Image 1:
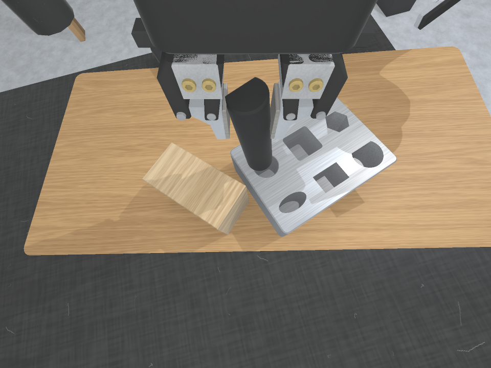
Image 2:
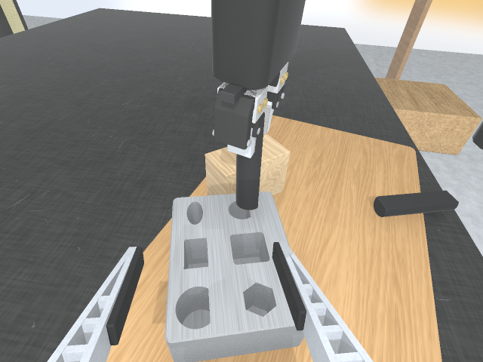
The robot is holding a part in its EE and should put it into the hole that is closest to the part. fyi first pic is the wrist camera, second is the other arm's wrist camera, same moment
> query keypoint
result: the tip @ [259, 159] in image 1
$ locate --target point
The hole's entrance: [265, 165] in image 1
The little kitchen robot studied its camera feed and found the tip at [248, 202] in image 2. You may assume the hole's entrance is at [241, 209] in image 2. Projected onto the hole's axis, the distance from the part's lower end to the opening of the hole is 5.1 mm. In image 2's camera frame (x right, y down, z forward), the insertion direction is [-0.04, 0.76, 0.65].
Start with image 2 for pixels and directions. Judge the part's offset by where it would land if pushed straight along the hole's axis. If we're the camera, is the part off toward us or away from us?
away from us
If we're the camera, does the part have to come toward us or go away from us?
toward us
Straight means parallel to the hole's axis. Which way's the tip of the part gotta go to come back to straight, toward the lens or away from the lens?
Away
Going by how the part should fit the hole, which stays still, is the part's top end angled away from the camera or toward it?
The top end is angled 5.2 degrees away from the camera.
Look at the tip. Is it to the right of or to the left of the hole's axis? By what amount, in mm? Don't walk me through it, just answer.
6 mm right
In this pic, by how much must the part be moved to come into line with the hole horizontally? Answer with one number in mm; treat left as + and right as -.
+6 mm
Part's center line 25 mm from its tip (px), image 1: [257, 147]
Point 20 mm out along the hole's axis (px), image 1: [266, 156]
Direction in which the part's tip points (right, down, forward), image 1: [0.14, 0.25, 0.96]
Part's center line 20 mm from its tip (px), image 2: [249, 184]
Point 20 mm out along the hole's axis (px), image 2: [242, 193]
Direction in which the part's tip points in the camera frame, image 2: [-0.02, 0.81, 0.58]
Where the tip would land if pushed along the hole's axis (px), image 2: [248, 206]
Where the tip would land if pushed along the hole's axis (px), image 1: [259, 161]
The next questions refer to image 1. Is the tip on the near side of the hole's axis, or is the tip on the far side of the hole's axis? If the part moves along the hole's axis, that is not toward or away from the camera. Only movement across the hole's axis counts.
Far side
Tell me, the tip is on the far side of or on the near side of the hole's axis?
Far side
